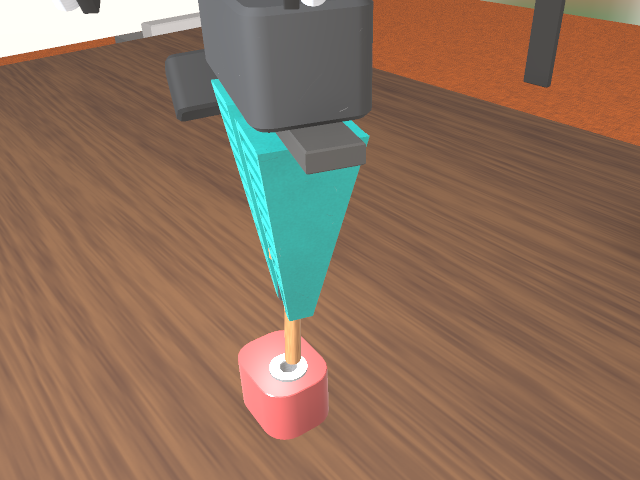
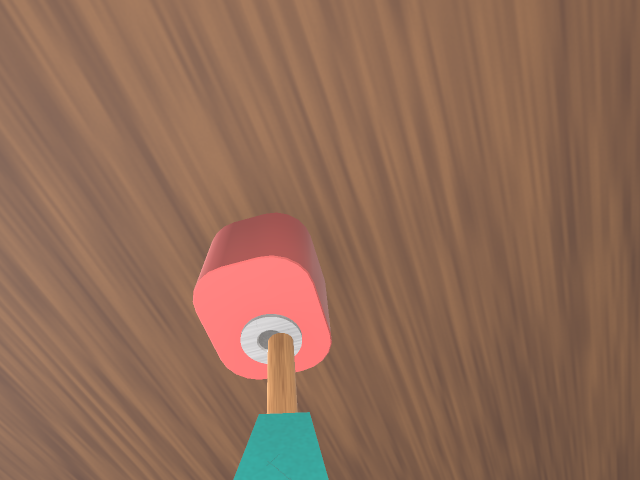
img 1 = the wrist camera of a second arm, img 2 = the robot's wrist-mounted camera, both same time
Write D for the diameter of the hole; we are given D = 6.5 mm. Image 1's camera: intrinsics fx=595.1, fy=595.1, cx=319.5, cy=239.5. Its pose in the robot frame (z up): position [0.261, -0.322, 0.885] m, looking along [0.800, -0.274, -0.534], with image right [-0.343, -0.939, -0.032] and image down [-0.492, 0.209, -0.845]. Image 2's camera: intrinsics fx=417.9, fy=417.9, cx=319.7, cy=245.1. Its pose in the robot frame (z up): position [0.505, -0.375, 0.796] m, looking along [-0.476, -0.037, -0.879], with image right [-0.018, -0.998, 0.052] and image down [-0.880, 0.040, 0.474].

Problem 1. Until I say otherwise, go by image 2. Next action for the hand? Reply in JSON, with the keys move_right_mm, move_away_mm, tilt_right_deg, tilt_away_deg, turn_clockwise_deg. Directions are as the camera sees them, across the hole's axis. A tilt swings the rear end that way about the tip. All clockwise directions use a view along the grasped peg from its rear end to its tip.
{"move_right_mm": -2.3, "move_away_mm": 1.4, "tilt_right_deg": -3, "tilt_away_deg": -1, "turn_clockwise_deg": 0}
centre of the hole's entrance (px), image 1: (288, 366)
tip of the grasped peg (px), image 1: (292, 359)
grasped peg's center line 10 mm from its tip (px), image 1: (292, 341)
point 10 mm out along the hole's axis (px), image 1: (286, 347)
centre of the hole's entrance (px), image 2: (271, 341)
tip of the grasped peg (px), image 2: (280, 341)
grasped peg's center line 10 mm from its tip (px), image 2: (281, 371)
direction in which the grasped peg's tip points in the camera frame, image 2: [-0.10, -0.49, 0.87]
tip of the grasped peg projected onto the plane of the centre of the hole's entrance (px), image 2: (280, 337)
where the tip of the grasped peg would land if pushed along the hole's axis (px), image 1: (293, 362)
